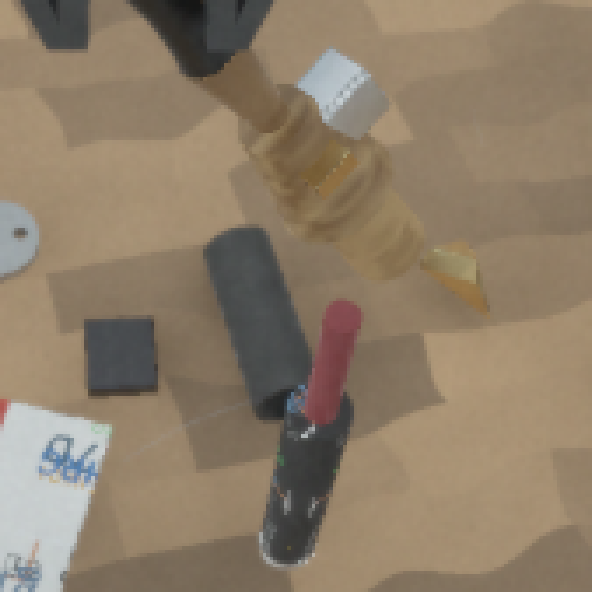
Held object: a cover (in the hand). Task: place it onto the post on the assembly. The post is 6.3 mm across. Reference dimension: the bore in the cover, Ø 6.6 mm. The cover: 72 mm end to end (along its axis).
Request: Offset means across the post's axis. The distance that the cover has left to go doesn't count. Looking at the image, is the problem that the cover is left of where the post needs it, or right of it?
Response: It's right of it.
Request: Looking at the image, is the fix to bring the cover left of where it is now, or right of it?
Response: The fix is to bring it left.
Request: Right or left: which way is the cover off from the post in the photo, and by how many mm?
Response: Right, 4.3 mm
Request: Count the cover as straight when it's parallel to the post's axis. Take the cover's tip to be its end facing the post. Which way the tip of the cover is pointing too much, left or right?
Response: It points too much to the right.
